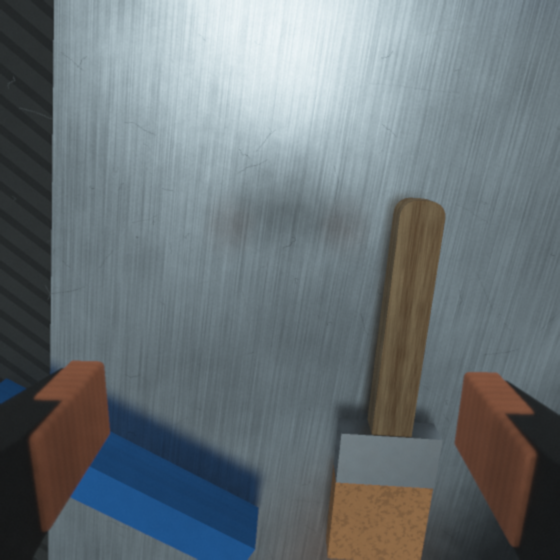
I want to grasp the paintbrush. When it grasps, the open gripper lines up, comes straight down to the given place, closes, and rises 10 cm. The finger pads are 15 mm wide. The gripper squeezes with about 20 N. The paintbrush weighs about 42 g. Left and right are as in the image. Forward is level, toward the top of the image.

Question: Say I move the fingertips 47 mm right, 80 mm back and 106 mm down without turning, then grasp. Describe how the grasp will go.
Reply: It's held firmly, and lifts cleanly.
